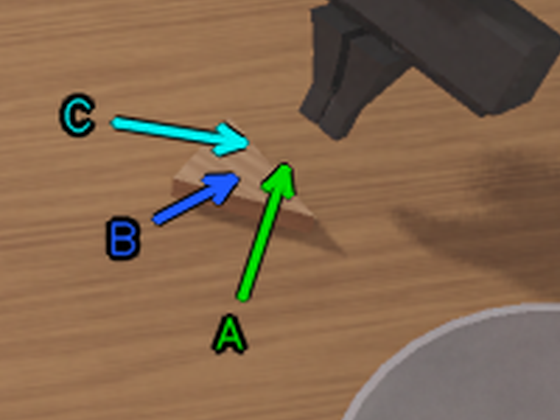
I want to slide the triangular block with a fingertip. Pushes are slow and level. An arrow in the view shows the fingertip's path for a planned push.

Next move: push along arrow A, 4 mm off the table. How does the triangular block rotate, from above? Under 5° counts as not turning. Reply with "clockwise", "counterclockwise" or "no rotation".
counterclockwise
